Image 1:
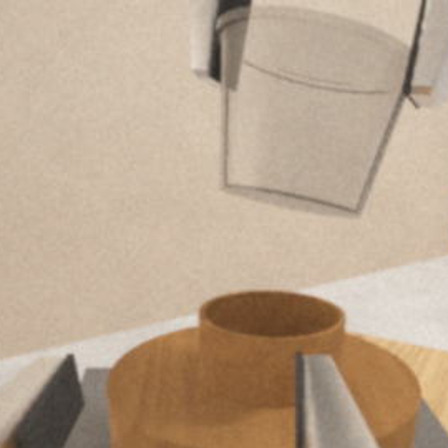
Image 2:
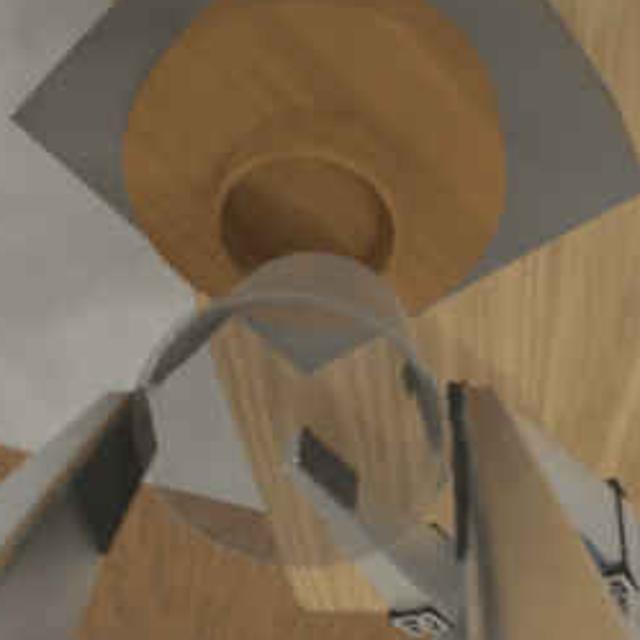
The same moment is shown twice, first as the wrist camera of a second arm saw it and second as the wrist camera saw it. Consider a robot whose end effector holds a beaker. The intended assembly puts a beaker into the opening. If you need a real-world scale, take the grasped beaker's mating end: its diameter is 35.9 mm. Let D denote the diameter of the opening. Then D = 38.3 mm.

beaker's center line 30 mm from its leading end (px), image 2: (293, 426)
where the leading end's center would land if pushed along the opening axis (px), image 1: (285, 320)
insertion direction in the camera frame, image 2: [0.03, -0.76, 0.65]
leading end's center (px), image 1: (290, 203)
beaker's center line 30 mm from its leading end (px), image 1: (314, 76)
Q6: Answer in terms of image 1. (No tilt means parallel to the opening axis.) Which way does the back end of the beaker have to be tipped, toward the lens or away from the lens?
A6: Toward the lens
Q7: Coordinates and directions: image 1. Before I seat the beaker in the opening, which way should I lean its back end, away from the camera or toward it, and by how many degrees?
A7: Toward the camera, by 14.2 degrees.
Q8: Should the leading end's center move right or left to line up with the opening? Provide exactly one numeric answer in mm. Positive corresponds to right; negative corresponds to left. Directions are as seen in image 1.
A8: -4
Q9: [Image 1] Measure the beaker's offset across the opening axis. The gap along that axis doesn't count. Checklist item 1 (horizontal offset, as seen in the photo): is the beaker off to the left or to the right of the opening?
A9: Right
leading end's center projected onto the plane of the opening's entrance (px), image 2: (334, 246)
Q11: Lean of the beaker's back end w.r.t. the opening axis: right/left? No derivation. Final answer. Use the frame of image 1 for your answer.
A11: right
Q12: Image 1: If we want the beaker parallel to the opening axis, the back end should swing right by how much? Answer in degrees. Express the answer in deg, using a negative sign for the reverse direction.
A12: -8.9
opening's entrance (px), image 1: (272, 312)
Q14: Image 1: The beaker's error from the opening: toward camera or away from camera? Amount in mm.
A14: Toward camera, 6 mm.
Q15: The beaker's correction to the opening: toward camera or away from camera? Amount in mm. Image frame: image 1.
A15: Away from camera, 6 mm.
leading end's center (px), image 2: (316, 342)
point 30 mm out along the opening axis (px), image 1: (276, 202)
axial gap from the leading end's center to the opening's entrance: 31 mm
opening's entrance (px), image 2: (305, 233)
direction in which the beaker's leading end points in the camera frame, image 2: [0.01, -0.54, 0.84]
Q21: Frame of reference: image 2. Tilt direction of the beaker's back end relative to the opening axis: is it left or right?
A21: left
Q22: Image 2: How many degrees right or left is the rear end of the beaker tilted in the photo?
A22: 3.0° left.
